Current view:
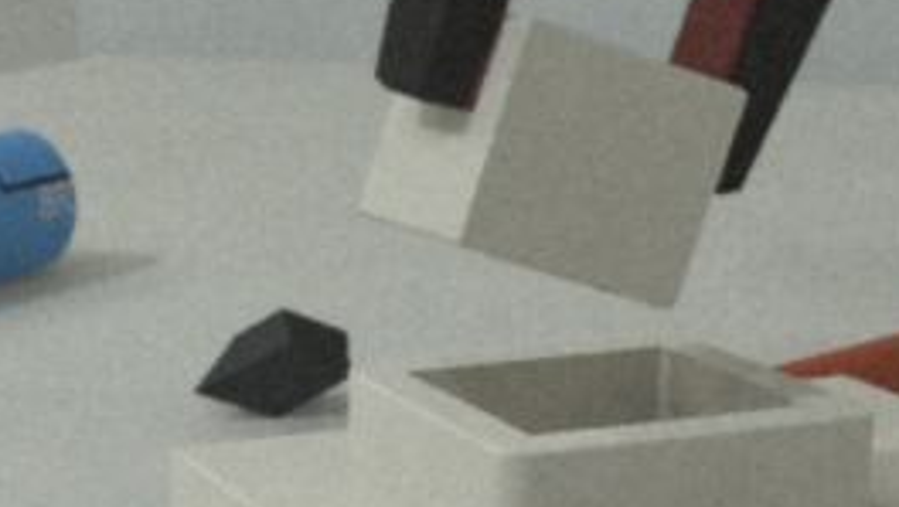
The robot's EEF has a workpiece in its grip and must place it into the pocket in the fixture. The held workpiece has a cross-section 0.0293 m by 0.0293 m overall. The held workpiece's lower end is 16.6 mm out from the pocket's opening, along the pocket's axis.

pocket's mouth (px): (600, 387)
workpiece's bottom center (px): (510, 262)
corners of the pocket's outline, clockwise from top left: (404, 372), (660, 345), (810, 404), (531, 436)
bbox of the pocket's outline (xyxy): [404, 345, 810, 436]
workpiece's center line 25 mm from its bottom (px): (578, 57)
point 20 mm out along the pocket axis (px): (605, 225)
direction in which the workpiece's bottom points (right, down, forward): [-0.29, 0.94, 0.19]
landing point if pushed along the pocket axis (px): (508, 397)
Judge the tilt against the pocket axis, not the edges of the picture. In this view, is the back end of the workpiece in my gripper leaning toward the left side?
No
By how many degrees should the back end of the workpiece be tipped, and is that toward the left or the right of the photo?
17.1°, toward the left.
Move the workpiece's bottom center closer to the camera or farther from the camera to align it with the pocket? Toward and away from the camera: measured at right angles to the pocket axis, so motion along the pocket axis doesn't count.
farther
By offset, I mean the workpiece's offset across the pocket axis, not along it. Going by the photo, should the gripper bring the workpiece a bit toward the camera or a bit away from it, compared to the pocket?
A bit away from the camera, 5.5 mm.
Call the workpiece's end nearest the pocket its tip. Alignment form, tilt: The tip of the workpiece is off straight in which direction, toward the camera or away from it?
The tip is off straight by 10.7° toward the camera.
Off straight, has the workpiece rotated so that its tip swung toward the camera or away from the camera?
Toward the camera
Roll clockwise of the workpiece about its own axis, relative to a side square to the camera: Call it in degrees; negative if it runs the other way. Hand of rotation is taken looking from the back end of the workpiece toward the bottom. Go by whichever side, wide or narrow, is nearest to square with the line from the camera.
-27.4
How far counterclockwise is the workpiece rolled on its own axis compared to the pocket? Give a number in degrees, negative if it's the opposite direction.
0.0
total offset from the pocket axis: 12.4 mm
